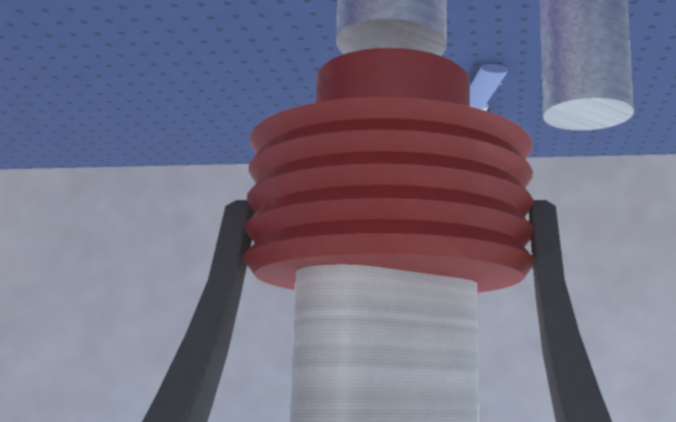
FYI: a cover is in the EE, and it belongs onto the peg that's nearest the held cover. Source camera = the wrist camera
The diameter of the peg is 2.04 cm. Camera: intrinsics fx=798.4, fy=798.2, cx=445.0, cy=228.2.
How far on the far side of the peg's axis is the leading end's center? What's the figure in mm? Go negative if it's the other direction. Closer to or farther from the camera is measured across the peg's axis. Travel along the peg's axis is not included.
+2.7
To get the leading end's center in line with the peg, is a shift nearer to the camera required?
yes
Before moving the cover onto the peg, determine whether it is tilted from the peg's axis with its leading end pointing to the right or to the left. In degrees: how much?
0 deg
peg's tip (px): [391, 45]
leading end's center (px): [393, 80]
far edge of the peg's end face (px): [391, 67]
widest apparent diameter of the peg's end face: 110 px
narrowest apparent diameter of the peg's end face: 49 px
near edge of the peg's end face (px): [392, 18]
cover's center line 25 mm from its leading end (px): [391, 210]
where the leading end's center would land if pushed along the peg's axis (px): [394, 51]
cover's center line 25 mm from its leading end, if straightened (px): [391, 210]
